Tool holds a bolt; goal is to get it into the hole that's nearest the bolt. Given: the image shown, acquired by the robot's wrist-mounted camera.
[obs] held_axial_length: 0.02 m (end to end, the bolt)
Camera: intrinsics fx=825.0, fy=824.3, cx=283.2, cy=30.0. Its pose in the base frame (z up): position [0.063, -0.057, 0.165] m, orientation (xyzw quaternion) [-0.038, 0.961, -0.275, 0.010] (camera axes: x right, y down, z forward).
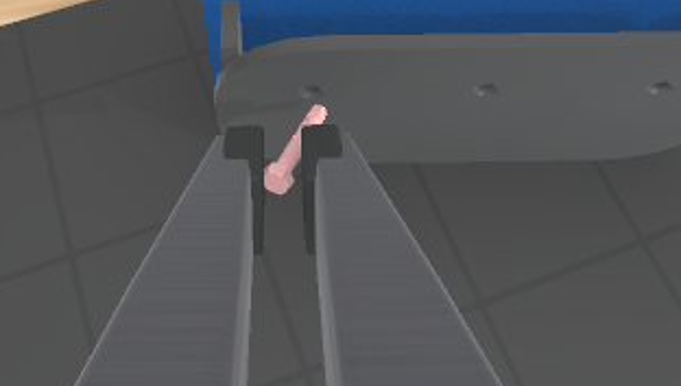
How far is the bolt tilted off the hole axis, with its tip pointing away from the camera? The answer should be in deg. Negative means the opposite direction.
25
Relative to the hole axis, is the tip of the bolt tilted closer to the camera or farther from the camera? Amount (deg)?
farther, 25 degrees
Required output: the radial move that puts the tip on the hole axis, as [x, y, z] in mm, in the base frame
[1.4, 0.1, 2.4]
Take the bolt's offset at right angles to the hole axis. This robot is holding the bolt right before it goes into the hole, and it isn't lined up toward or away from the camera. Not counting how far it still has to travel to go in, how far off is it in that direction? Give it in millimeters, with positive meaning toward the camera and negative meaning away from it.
-2.5 mm
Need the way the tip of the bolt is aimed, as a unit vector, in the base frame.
[-0.33, -0.87, -0.37]
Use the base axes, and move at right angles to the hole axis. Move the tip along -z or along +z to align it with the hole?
+z
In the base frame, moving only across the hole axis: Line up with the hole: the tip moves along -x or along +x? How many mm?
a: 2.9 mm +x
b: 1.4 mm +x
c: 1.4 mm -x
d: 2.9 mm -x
b
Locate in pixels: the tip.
(319, 110)
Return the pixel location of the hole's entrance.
(311, 92)
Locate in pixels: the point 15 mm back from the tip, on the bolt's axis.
(286, 163)
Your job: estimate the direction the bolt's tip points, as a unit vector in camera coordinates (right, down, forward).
[0.40, -0.51, 0.76]
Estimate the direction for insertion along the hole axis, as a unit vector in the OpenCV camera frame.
[-0.01, -0.85, 0.53]
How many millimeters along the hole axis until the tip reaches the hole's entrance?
2.6 mm
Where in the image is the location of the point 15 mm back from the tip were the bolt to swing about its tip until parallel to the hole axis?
(322, 190)
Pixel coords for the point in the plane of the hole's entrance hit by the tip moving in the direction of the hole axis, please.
(318, 98)
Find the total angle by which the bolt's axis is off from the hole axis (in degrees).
34 degrees
